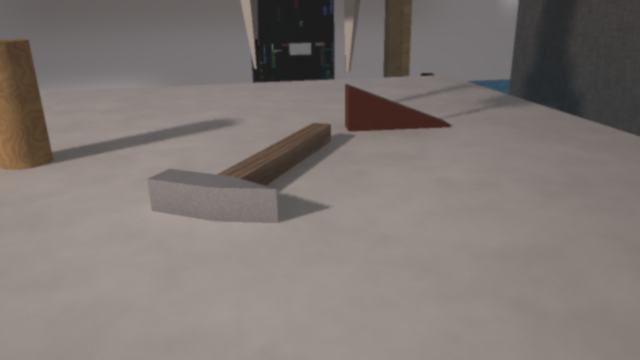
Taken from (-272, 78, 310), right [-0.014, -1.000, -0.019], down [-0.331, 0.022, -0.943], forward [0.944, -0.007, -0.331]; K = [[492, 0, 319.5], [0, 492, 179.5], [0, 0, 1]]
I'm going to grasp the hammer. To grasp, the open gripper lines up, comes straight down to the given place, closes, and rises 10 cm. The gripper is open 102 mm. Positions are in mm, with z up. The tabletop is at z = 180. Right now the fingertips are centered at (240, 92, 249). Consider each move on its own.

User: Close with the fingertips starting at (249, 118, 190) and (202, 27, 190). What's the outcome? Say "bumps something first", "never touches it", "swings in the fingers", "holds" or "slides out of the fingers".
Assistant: slides out of the fingers

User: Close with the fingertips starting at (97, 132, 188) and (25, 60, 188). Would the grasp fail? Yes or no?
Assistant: Yes
